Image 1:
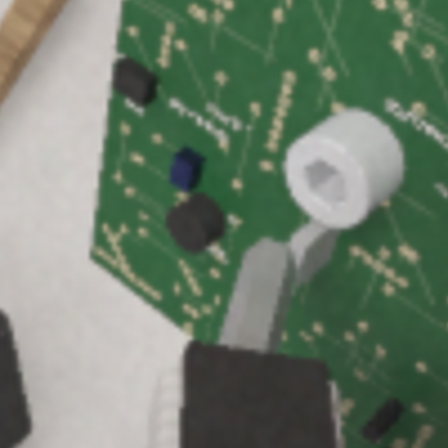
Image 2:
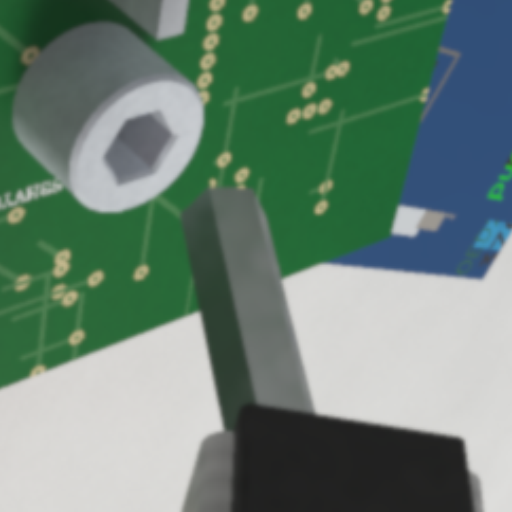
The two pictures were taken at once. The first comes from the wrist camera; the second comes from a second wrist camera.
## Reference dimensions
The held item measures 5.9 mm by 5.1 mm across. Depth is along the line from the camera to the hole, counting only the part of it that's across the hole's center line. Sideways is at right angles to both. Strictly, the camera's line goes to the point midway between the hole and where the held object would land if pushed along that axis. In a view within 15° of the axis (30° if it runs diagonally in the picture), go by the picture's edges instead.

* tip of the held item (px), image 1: (272, 257)
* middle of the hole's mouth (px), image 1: (324, 184)
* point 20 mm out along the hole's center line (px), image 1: (214, 270)
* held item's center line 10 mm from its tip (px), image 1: (256, 317)
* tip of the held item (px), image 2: (222, 211)
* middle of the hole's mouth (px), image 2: (141, 146)
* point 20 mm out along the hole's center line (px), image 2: (315, 306)
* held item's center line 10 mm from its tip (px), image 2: (247, 323)
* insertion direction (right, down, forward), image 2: [-0.63, -0.52, 0.58]
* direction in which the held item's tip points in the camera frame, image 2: [-0.19, -0.67, 0.72]
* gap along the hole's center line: 12 mm
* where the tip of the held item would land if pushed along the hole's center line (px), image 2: (124, 122)
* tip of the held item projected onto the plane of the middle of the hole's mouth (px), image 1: (331, 209)
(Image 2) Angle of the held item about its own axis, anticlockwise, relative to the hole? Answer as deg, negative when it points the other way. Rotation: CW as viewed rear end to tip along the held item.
0
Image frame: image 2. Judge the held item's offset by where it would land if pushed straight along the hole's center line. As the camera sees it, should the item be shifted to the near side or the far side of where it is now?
the far side
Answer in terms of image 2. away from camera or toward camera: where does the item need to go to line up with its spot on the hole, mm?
away from camera, 3 mm
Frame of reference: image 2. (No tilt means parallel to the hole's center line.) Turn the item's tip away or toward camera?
toward
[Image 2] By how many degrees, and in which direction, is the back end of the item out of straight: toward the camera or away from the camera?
14°, toward the camera
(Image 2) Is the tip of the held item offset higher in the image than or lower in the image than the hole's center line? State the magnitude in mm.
0 mm
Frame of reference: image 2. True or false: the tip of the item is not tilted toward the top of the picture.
False
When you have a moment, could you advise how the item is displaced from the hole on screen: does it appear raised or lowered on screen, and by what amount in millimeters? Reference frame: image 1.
Lowered, 3 mm
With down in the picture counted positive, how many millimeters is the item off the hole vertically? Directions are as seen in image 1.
3 mm
